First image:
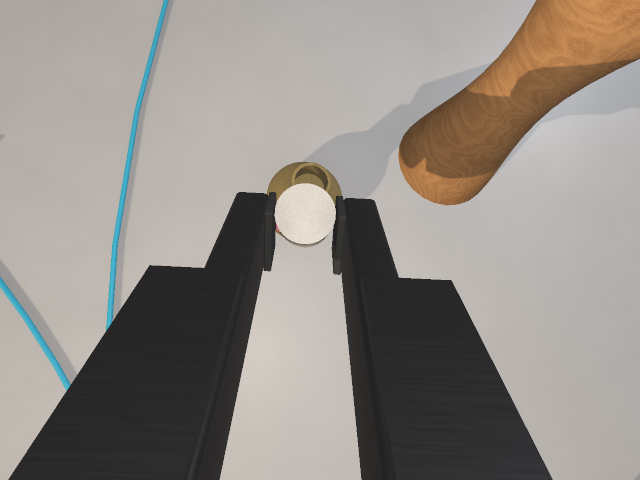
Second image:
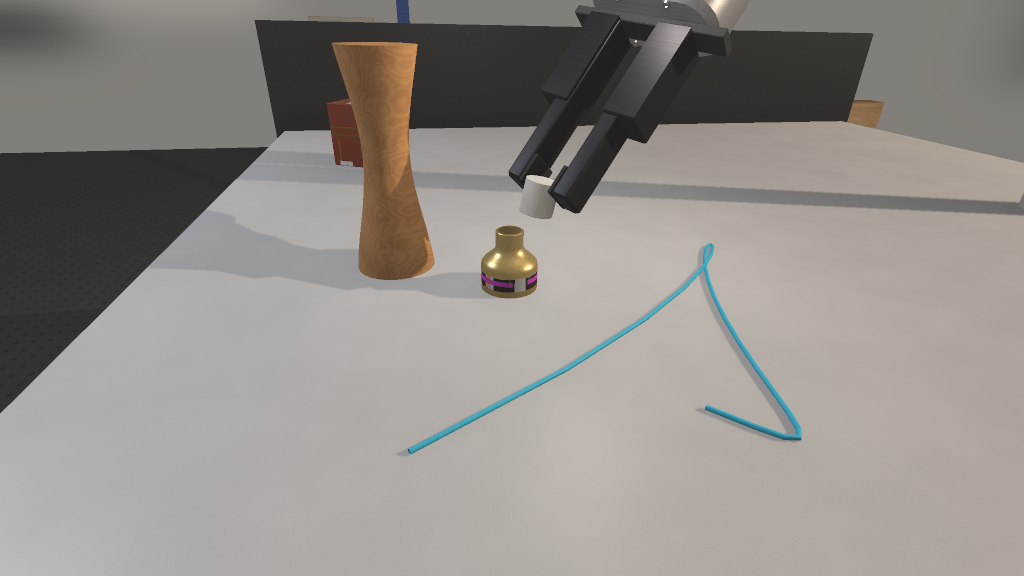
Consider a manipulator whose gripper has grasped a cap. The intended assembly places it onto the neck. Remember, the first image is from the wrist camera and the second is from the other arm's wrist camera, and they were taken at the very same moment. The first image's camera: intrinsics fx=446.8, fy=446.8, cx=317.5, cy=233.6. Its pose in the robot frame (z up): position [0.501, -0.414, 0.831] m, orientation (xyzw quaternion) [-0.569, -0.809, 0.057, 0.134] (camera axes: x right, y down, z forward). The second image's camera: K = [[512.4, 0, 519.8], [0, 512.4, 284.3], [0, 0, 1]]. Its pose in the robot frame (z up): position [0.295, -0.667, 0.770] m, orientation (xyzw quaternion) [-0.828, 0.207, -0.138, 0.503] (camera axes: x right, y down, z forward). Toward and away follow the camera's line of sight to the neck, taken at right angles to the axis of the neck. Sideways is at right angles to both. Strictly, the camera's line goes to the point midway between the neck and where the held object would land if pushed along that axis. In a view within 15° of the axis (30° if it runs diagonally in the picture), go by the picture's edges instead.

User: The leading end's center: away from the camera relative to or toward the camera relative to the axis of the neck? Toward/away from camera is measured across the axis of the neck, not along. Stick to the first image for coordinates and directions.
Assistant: Toward

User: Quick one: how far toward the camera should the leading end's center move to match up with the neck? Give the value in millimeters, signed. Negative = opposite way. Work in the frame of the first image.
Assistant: -19.1

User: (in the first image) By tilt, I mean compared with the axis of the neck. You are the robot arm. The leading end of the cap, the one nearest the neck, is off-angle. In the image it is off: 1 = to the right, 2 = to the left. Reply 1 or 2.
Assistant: 1

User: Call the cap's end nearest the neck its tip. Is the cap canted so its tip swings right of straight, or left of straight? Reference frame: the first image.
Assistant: Right

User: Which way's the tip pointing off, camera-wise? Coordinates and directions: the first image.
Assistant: Away from the camera.
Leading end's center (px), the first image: [304, 220]
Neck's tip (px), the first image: [311, 180]
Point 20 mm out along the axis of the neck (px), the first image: [318, 161]
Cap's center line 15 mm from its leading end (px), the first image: [305, 215]
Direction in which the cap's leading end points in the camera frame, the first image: [-0.03, 0.08, 1.00]
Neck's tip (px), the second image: [509, 230]
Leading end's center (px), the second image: [535, 213]
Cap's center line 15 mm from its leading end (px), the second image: [541, 189]
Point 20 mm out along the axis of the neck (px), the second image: [510, 198]
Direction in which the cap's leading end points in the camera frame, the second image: [-0.22, 0.89, 0.41]
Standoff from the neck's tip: 7.0 mm
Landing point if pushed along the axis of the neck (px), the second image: [535, 223]
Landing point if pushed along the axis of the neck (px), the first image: [302, 225]

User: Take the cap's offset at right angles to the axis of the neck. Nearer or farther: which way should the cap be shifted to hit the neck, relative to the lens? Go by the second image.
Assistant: Nearer

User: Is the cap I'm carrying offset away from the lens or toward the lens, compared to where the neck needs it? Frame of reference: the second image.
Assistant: It's offset away from the lens.
